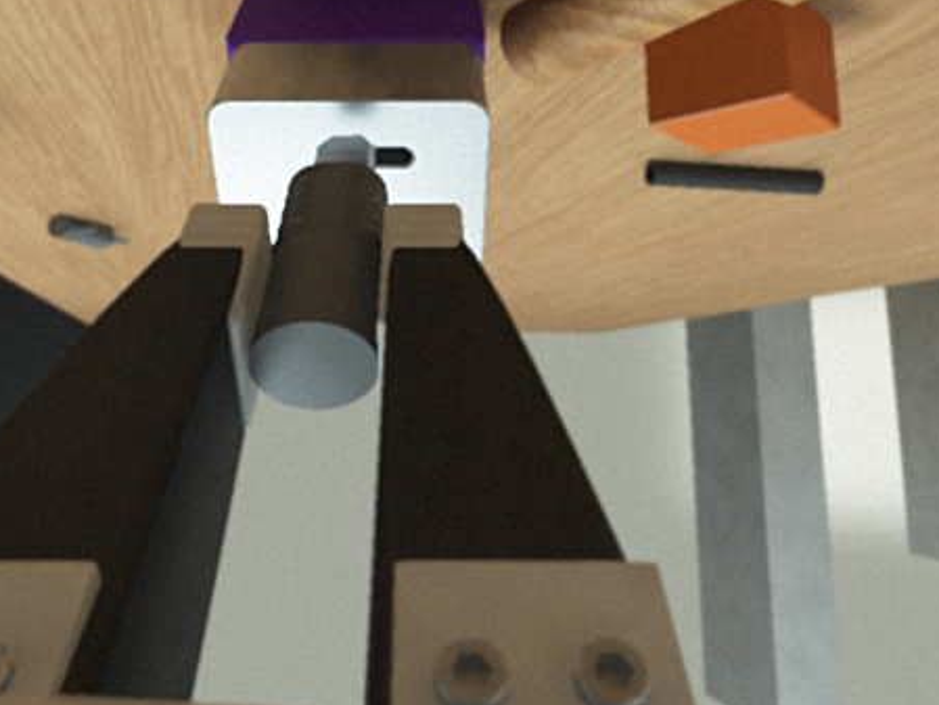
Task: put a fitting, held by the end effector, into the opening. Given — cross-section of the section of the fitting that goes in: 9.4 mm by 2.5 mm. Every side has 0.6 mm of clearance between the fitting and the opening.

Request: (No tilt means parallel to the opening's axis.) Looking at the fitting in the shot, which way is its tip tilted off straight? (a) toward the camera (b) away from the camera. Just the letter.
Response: b
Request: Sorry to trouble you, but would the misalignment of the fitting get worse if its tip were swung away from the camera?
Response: Yes
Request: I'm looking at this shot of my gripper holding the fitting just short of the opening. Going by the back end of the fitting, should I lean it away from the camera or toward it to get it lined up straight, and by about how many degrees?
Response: Away from the camera, 3°
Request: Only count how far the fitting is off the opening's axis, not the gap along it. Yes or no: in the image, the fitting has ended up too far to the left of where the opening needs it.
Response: Yes
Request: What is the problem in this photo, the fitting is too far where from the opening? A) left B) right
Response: A
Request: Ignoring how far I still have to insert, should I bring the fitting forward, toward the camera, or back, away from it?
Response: I should bring it back.
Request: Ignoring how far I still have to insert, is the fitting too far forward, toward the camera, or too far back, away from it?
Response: It's too far forward.
